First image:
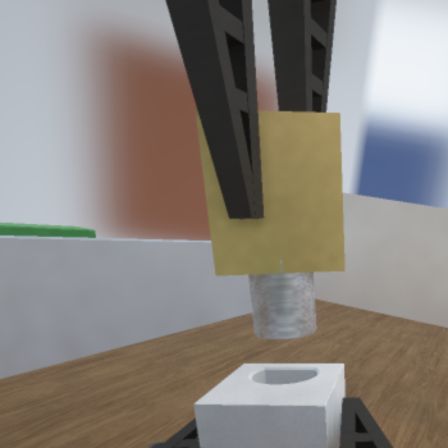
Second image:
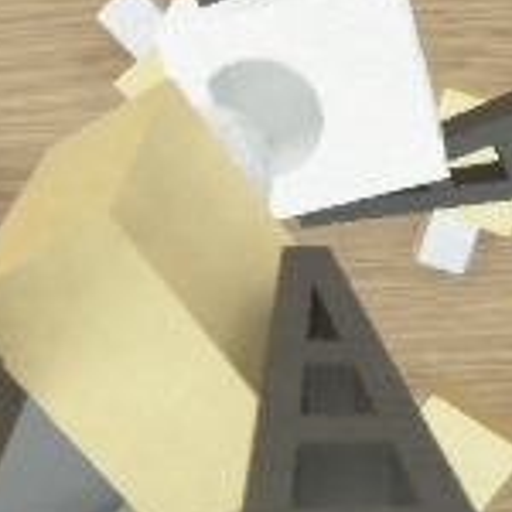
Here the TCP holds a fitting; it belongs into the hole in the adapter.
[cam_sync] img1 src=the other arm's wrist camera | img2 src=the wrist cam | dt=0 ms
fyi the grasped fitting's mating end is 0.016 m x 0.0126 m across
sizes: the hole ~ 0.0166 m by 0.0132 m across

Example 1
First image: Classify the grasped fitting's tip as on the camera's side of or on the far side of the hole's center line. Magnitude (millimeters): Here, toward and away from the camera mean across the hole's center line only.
Far side, 5 mm
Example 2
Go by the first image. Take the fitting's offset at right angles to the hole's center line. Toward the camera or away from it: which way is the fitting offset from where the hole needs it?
Away
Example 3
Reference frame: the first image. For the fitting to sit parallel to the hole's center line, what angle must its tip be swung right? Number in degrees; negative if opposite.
0
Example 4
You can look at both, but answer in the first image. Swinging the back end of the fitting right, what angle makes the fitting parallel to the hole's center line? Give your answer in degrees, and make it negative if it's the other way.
0
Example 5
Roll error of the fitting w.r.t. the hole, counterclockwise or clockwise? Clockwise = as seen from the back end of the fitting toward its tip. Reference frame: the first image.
Counterclockwise
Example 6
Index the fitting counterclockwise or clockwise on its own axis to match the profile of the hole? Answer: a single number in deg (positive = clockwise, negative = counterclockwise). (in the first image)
16
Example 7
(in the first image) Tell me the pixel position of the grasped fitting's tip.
[286, 332]
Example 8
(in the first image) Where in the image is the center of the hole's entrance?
[284, 373]
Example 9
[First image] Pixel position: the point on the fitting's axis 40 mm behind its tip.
[272, 161]
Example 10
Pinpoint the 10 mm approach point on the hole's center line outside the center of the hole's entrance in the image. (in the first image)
[281, 334]
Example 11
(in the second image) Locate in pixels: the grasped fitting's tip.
[209, 164]
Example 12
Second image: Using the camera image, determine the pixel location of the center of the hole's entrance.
[258, 122]
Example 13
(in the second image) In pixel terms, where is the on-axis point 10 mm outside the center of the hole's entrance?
[251, 153]
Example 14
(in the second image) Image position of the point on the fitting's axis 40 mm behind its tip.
[155, 339]
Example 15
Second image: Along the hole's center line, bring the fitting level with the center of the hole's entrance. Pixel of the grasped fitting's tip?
[218, 135]
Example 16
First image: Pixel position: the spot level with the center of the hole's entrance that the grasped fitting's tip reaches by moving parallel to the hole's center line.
[288, 367]
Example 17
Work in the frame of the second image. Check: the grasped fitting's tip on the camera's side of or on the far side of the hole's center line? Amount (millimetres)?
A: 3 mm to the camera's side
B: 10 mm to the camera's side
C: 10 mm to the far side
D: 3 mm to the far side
D
